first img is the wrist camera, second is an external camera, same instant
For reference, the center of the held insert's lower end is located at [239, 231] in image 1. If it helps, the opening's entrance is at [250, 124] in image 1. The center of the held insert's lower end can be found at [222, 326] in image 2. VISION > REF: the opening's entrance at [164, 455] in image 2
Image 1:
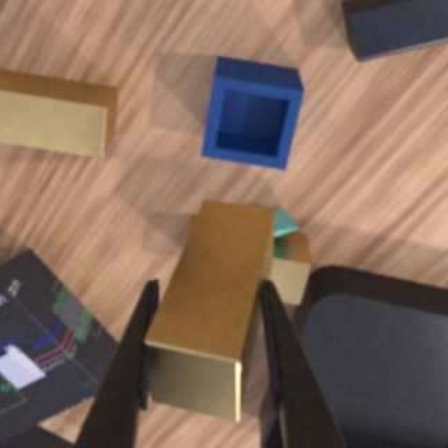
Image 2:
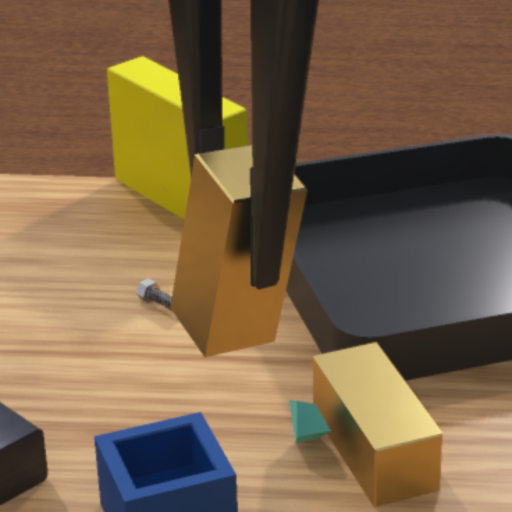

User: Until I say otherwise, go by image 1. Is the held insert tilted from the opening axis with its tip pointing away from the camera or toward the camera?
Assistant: Toward
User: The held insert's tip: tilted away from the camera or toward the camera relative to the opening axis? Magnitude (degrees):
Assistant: 6° toward
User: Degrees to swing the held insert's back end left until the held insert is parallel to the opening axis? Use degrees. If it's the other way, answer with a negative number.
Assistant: -11
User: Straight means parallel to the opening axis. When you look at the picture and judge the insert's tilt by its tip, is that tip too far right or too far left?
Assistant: The tip is too far right.
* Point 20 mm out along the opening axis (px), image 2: [160, 404]
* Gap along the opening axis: 44.2 mm
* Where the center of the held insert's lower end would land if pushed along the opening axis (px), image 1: [240, 169]
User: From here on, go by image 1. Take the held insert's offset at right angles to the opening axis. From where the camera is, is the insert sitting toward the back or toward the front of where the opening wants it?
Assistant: back
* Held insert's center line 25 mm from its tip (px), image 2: [233, 263]
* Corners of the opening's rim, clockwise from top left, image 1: [224, 90], [288, 100], [275, 157], [214, 147]
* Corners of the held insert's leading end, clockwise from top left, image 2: [172, 310], [237, 296], [271, 342], [205, 357]
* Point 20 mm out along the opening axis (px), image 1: [251, 146]
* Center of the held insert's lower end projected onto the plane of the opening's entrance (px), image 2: [227, 441]
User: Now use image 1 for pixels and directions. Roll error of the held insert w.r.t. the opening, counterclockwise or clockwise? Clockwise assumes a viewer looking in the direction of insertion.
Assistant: Counterclockwise
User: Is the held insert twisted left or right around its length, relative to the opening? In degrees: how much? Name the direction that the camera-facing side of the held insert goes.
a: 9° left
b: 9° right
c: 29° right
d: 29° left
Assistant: a
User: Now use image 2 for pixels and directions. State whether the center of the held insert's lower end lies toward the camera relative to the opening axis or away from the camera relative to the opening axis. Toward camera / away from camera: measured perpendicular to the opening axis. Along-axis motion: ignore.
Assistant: Away
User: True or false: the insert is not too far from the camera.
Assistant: False
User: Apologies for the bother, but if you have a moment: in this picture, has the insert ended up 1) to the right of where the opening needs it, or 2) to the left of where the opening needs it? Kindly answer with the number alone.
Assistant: 1
